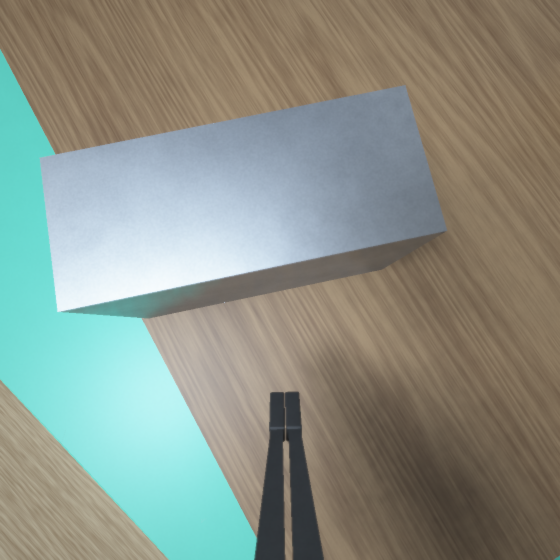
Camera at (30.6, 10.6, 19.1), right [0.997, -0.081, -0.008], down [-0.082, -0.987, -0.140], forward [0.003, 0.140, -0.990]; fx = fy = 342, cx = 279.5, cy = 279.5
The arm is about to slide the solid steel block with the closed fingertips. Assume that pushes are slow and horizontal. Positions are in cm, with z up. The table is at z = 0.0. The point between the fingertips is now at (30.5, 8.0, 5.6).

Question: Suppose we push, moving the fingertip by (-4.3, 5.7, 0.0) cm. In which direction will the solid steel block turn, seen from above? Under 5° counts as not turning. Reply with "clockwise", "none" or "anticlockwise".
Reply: clockwise
